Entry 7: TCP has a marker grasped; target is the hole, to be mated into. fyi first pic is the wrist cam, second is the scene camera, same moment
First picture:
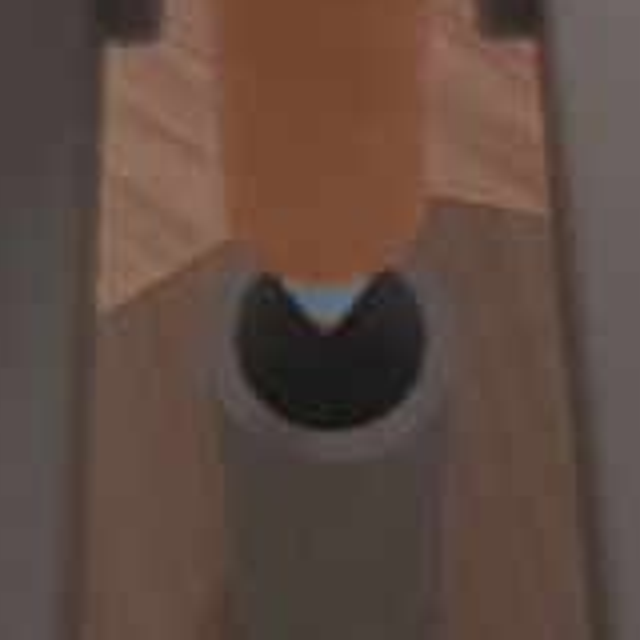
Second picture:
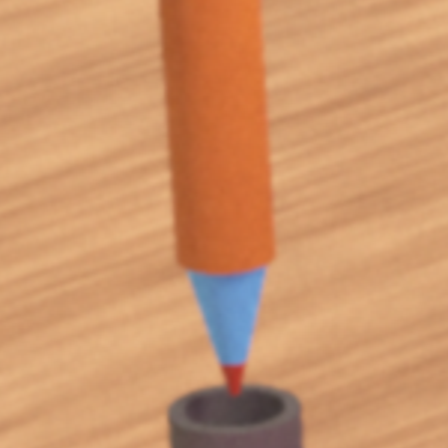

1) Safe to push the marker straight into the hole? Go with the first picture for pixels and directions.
Yes. It's lined up and straight, so guide it straight in.
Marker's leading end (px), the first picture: (326, 322)
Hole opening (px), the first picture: (330, 336)
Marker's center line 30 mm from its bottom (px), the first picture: (320, 81)
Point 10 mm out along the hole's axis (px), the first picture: (328, 265)
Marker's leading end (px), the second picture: (234, 393)
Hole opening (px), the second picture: (234, 408)
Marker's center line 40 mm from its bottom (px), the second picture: (214, 81)
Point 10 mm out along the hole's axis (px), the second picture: (229, 331)
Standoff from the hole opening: 2 mm
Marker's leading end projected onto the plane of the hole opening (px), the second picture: (235, 407)
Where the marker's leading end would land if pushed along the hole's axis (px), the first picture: (327, 334)
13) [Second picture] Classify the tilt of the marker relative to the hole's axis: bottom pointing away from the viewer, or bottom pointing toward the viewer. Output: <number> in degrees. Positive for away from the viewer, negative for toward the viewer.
0
